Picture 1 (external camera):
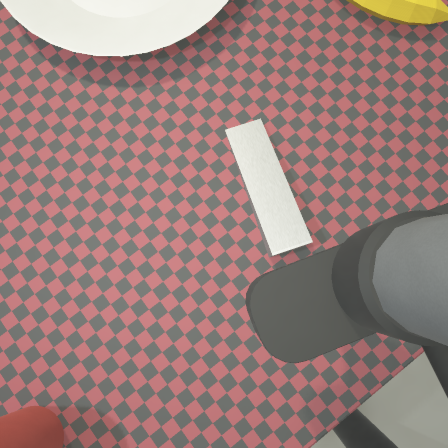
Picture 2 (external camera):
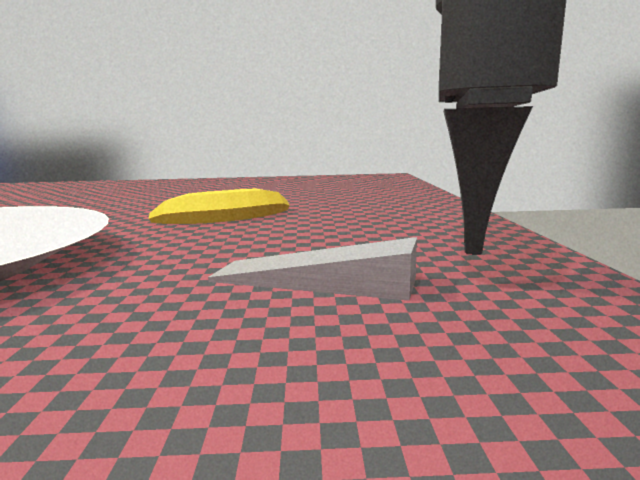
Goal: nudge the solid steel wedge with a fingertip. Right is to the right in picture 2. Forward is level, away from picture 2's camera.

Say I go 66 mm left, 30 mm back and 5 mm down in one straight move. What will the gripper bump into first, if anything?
The solid steel wedge
